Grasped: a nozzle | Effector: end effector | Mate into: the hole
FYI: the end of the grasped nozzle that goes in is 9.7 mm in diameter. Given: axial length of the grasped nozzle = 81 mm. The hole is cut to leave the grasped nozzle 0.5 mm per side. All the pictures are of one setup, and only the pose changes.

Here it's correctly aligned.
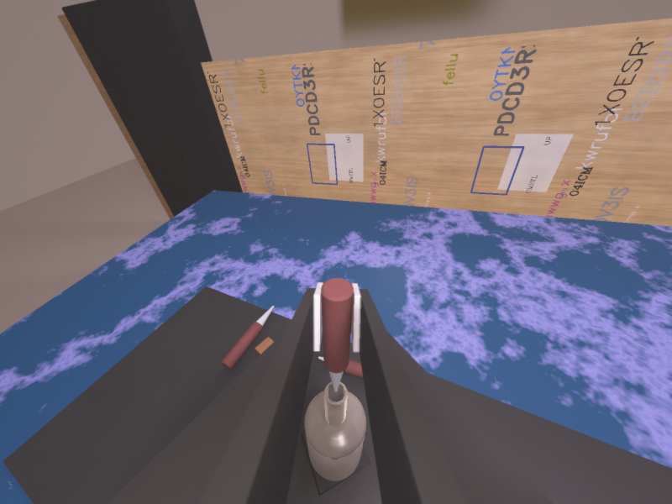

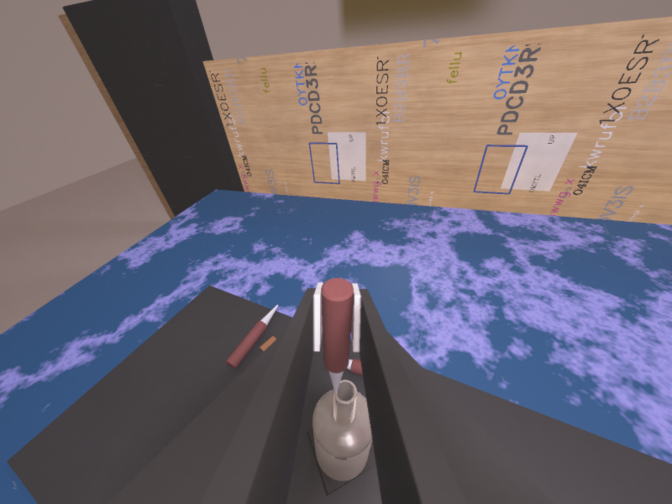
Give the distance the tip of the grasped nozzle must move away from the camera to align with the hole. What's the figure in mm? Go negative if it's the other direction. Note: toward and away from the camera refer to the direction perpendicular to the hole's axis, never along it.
-0.2

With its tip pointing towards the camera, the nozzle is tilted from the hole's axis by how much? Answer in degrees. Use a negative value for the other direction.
0
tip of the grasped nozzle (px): [335, 390]

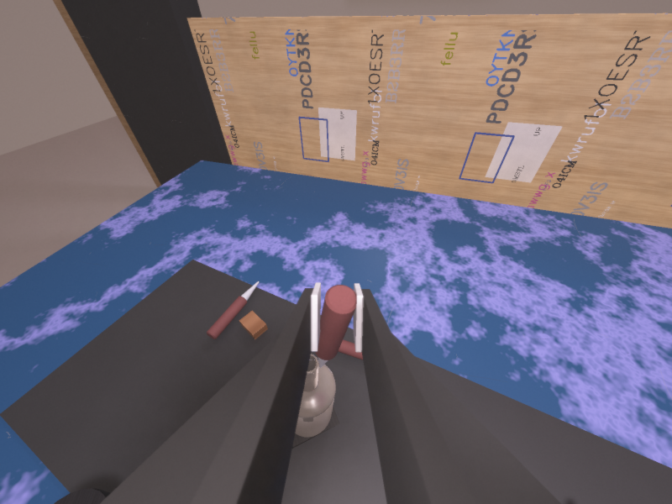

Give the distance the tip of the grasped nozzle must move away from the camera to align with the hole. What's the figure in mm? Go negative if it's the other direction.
5.7

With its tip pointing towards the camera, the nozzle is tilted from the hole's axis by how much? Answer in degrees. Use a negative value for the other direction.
-7
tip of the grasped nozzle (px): [320, 366]

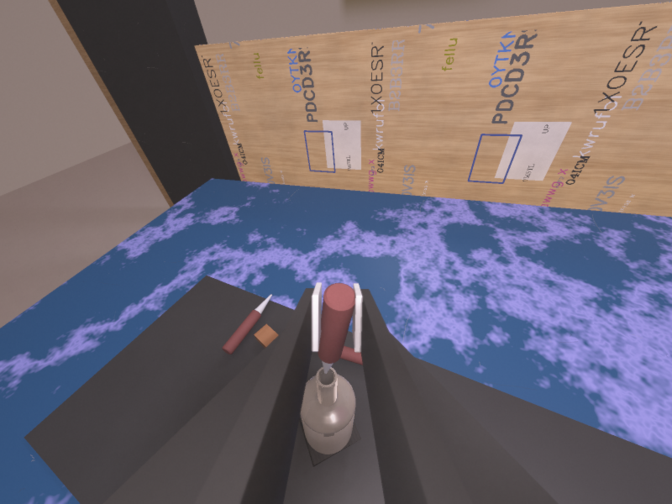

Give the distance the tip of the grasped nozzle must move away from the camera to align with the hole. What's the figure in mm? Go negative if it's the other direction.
1.4

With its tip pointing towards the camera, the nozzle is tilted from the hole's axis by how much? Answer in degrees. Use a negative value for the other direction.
-7
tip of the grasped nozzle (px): [325, 371]

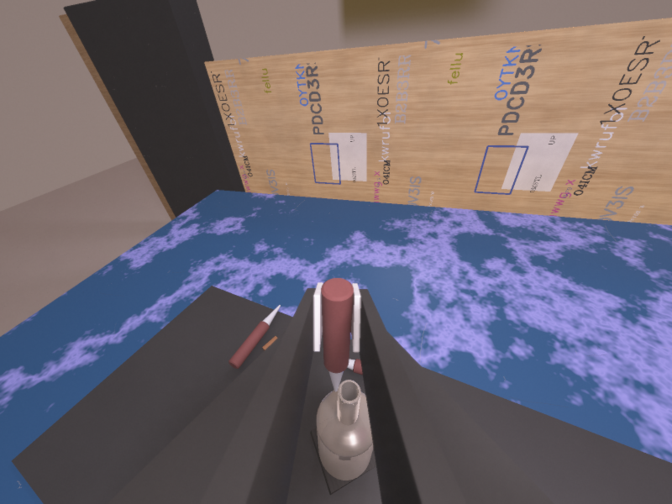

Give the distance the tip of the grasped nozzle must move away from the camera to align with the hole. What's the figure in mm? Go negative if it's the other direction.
0.6

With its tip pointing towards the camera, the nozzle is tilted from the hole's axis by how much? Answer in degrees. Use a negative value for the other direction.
0
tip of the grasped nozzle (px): [335, 390]

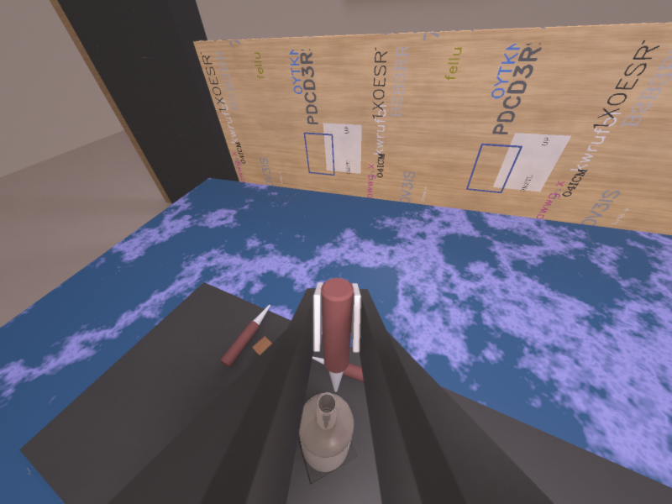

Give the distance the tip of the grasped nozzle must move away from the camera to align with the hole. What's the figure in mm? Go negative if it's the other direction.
1.2

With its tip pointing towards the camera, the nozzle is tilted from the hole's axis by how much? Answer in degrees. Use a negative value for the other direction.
4
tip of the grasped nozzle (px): [335, 390]

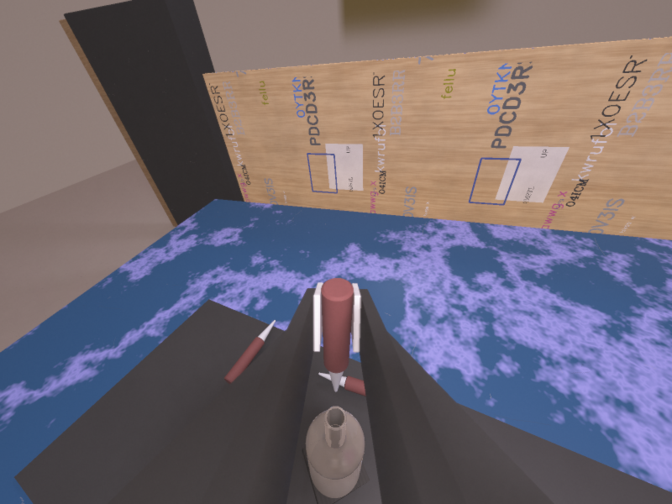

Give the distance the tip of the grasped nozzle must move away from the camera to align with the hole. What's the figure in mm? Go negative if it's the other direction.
-5.6

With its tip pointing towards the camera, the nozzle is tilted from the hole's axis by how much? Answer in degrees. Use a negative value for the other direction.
0
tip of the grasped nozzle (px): [335, 390]

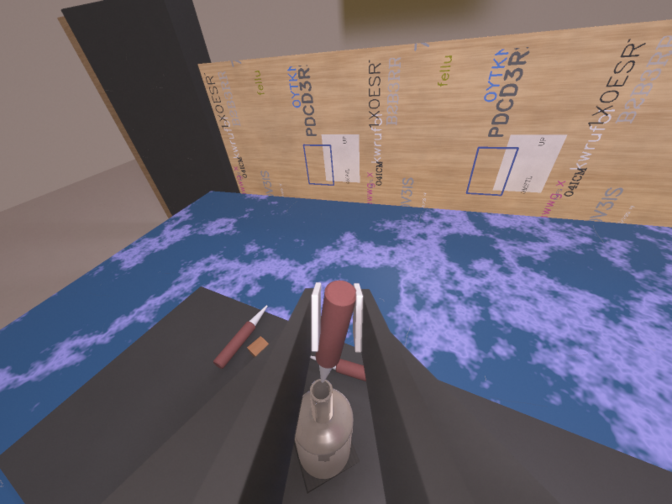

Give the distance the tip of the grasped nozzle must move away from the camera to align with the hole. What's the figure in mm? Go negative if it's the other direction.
-3.5

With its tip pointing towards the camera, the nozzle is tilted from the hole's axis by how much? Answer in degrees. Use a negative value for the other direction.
-5
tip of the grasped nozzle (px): [322, 380]
